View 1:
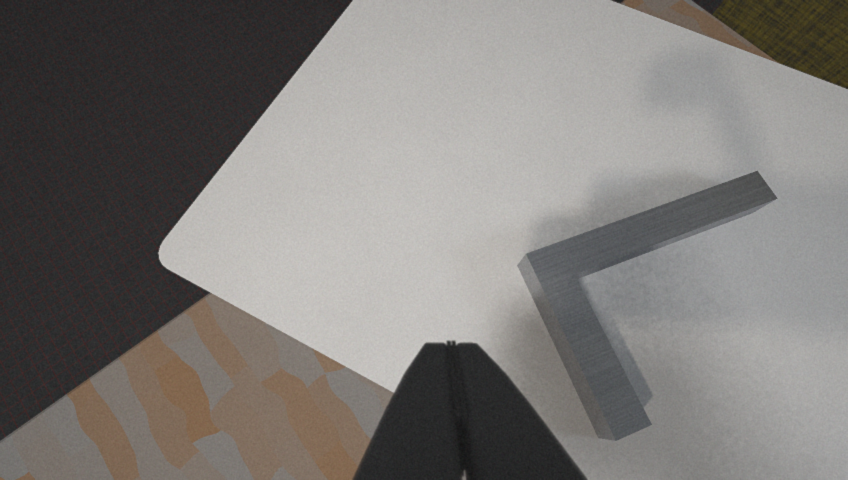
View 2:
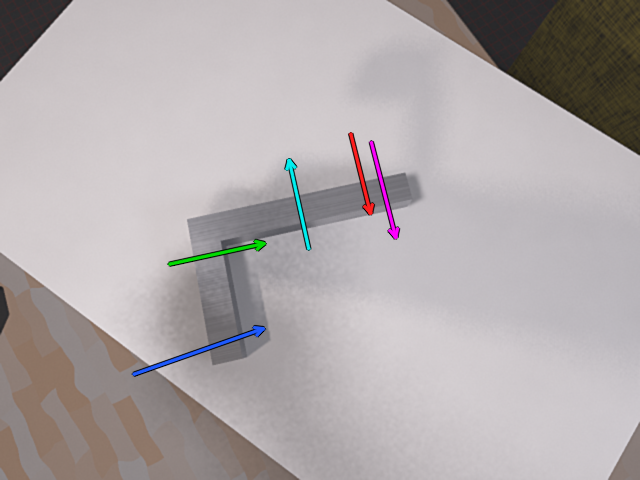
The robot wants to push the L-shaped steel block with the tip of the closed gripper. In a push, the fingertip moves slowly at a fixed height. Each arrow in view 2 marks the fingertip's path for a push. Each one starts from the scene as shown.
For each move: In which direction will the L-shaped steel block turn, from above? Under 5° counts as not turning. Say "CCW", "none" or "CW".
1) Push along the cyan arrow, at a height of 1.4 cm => CCW
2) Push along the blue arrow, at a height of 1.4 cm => CCW
